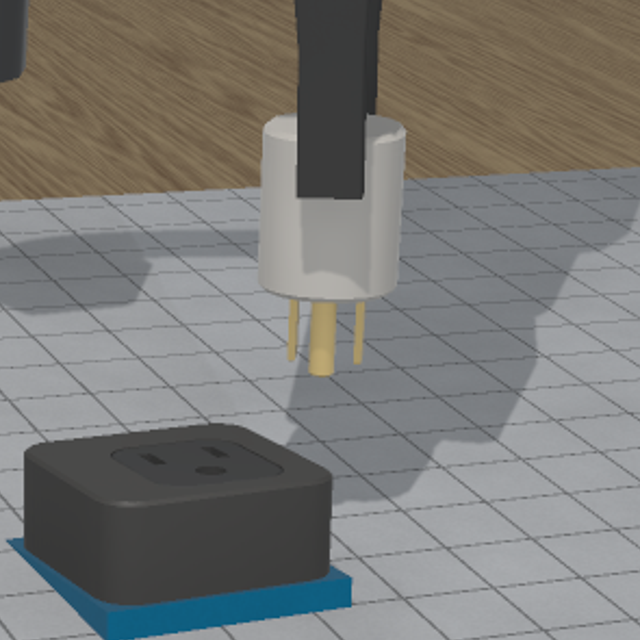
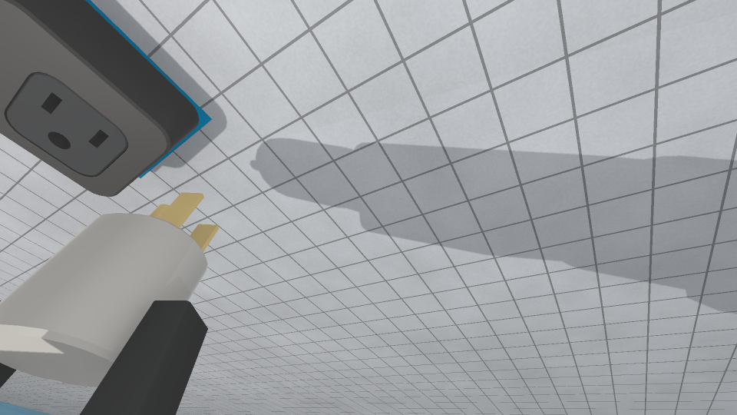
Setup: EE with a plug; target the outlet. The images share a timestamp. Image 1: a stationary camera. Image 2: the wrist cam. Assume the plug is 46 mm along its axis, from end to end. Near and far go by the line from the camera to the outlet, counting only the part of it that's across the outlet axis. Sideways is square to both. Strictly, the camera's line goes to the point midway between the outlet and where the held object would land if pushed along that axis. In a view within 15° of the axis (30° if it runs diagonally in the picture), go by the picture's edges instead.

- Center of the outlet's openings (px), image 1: (196, 462)
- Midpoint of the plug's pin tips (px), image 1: (323, 366)
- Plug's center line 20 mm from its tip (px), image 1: (328, 263)
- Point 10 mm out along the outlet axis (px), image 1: (197, 409)
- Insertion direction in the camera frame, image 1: [-0.01, 0.94, 0.35]
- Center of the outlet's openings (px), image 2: (68, 130)
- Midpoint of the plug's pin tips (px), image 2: (185, 209)
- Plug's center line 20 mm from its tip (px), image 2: (144, 259)
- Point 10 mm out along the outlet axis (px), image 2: (37, 146)
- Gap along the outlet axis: 11.0 mm
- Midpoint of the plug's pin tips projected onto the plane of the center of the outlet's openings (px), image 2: (202, 188)
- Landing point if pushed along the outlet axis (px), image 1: (321, 422)
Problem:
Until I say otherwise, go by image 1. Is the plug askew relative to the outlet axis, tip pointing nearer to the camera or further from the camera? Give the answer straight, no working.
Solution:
Further
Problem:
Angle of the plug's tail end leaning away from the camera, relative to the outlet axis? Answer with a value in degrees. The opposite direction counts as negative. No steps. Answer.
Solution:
-2
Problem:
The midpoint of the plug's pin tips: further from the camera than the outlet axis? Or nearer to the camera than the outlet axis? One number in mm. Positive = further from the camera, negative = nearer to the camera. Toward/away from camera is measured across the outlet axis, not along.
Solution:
30.9
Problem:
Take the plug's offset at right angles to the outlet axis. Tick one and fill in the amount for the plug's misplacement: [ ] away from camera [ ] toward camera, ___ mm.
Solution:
Away from camera, 30.9 mm
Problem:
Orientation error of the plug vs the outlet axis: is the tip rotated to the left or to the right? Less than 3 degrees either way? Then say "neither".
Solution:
neither
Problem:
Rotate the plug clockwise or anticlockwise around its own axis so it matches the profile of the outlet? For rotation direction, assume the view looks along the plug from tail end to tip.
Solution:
Anticlockwise
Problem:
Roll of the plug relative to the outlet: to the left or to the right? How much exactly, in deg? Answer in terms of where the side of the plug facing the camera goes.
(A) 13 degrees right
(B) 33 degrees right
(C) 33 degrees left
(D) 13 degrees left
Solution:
C
